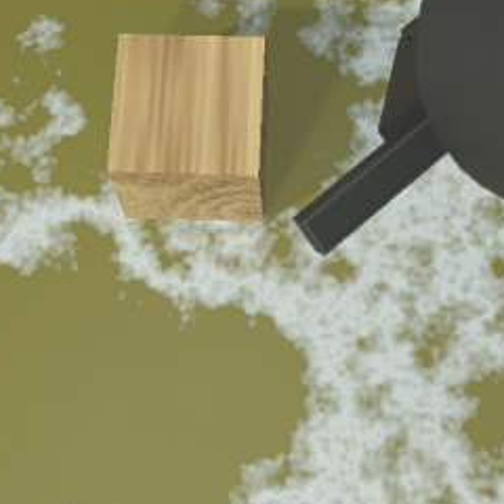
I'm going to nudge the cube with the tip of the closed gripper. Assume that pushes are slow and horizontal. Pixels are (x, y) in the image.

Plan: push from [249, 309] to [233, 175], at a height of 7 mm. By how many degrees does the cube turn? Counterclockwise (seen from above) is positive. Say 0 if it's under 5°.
23
